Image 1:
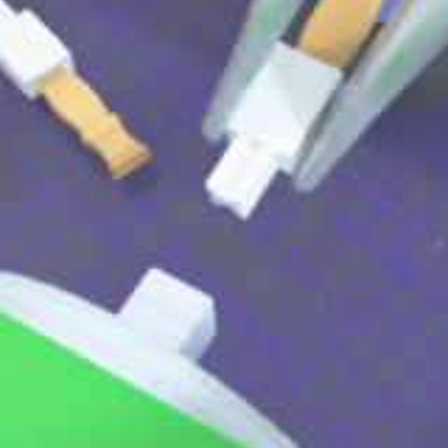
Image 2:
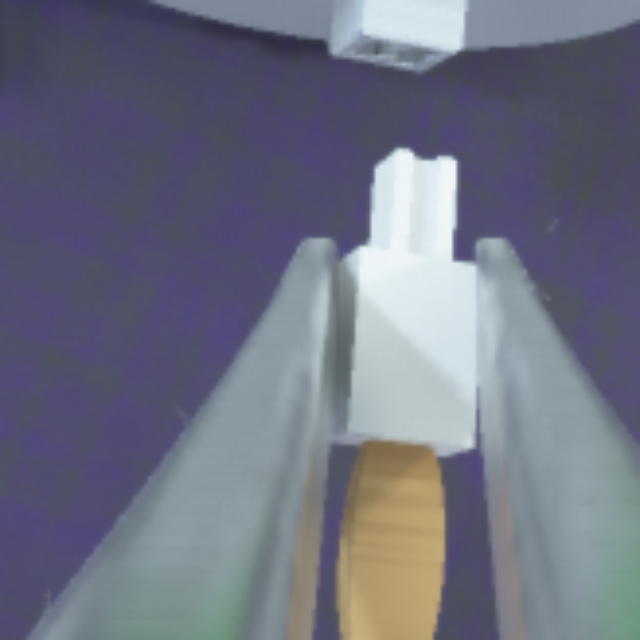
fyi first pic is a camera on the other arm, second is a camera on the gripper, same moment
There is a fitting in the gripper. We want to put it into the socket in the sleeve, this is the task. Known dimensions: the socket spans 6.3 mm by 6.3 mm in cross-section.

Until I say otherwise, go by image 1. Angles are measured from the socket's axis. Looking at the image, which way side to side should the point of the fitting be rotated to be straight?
Left

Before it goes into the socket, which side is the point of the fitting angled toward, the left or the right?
It's angled toward the right.

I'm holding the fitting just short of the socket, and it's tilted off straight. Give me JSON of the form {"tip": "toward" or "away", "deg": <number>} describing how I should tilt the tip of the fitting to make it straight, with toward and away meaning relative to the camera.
{"tip": "toward", "deg": 8}

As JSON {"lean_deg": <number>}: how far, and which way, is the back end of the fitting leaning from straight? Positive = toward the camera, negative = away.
{"lean_deg": 8}

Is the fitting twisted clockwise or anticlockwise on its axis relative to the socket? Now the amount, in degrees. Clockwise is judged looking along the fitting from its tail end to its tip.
Can't tell exactly from this view: probably between 6 degrees clockwise and 27 degrees anticlockwise. I'd look again from closer, or from another side.

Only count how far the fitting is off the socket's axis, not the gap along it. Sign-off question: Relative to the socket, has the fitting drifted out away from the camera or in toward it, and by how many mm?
In toward the camera, 8.6 mm

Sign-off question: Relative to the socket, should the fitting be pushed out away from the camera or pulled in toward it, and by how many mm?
Out away from the camera, 8.6 mm

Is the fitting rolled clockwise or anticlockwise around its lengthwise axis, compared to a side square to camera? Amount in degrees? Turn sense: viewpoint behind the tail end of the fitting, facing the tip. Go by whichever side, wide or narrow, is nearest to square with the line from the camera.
Unclear from this view: probably between 40 degrees clockwise and 7 degrees clockwise. I'd look again from closer, or from another side.

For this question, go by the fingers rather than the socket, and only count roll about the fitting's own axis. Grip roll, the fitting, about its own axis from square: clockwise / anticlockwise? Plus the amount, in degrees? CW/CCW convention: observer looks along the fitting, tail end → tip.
Hard to tell from this view: somewhere between 34 degrees clockwise and 1 degree clockwise. I'd look again from closer, or from another side.
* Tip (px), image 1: (225, 201)
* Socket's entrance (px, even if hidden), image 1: (185, 298)
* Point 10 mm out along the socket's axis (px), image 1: (222, 244)
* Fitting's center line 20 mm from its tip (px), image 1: (297, 90)
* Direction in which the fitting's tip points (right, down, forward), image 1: [-0.51, 0.79, -0.33]
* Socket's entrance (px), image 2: (393, 54)
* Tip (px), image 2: (415, 162)
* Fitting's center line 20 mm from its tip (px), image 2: (401, 392)
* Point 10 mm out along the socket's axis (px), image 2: (382, 157)
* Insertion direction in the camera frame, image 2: [0.10, -0.95, 0.28]
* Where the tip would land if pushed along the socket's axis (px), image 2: (428, 32)
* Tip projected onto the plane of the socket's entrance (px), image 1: (180, 267)

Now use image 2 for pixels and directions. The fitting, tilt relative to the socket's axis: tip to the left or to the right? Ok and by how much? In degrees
2 degrees left
